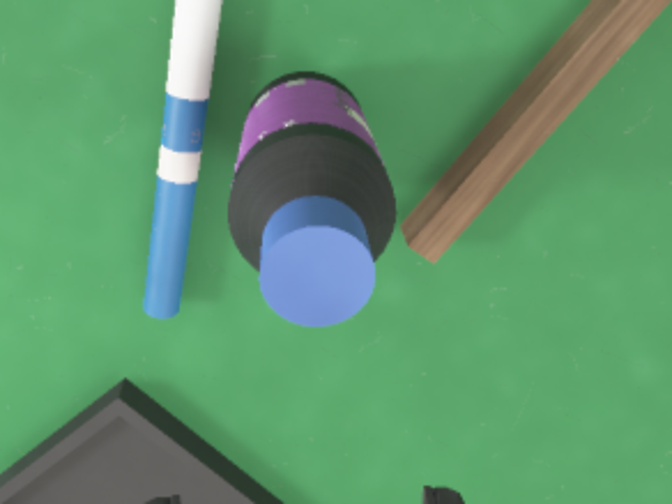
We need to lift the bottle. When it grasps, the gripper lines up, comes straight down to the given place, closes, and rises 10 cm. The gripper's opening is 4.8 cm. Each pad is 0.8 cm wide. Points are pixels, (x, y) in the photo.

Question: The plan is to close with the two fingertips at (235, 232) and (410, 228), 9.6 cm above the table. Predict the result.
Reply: It's held firmly, and lifts cleanly.
